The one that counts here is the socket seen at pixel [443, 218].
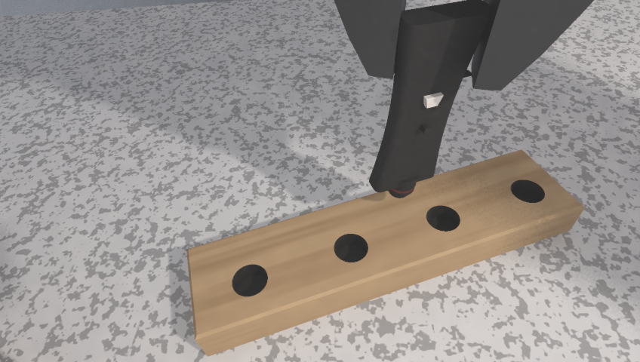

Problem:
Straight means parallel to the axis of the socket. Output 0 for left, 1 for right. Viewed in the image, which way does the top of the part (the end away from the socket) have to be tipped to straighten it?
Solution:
0
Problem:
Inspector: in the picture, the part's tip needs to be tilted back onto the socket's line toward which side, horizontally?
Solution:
Right
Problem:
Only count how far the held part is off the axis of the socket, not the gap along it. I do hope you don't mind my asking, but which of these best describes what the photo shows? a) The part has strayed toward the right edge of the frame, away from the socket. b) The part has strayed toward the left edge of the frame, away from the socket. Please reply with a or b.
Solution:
b
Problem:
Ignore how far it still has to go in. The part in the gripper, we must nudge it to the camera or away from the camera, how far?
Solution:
To the camera, 1.8 mm.
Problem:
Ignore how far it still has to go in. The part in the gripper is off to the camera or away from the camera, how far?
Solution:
Away from the camera, 1.8 mm.
